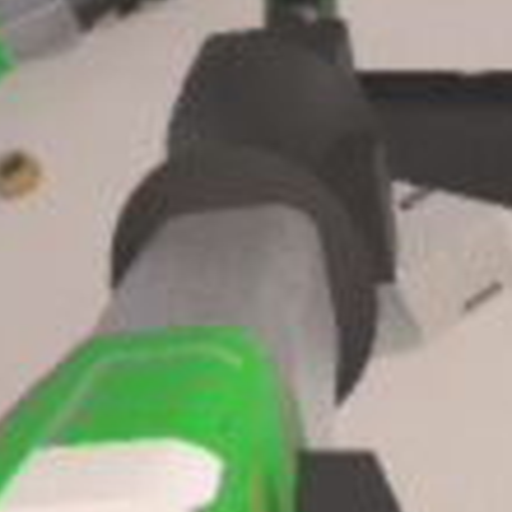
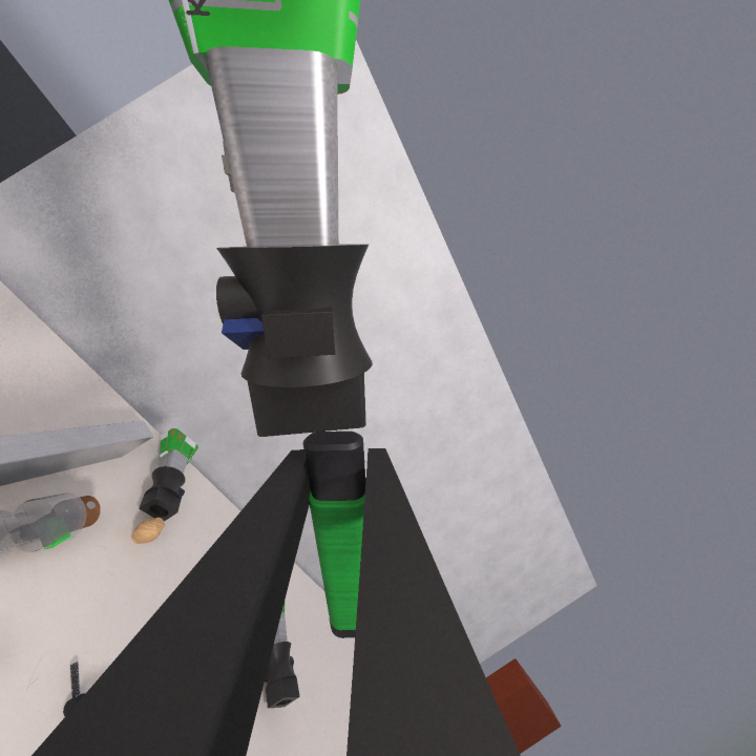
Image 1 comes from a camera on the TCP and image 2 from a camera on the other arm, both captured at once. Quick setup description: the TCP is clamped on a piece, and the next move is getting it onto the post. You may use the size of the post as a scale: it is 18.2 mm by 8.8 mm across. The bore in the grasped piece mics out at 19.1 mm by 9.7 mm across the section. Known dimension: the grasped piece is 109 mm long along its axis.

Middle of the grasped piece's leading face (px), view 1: [293, 126]
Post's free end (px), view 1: [295, 71]
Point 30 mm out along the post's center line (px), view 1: [289, 163]
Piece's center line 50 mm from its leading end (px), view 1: [236, 317]
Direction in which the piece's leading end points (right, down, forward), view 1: [0.12, -0.41, 0.91]
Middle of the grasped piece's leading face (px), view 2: [314, 415]
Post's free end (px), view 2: [332, 437]
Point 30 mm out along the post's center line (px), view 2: [322, 344]
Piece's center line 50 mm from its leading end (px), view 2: [293, 224]
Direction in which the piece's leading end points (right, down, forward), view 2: [0.02, 0.92, 0.39]
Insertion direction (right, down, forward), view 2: [0.03, 0.88, 0.47]
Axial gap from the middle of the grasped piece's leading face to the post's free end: 0.79 cm
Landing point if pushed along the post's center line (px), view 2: [317, 437]
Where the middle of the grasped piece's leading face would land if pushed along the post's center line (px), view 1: [294, 103]

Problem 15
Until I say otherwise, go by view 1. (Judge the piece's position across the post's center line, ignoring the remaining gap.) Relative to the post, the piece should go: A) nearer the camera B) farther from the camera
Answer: A

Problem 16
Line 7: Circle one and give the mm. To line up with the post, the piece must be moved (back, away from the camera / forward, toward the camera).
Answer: Forward, toward the camera, 4.8 mm

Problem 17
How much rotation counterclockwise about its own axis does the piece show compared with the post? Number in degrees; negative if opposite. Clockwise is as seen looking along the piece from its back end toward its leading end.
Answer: +8.7

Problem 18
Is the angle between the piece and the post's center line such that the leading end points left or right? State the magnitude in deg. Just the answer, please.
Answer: Right, 5.1°

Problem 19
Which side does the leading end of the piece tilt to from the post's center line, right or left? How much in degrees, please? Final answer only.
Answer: Right, 5.1°
